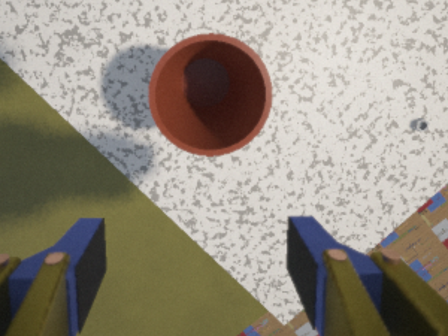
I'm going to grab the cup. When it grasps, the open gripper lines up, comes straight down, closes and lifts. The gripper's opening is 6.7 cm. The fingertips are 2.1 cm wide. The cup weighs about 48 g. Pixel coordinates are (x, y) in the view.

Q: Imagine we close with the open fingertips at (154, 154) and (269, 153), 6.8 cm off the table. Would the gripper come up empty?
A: Yes
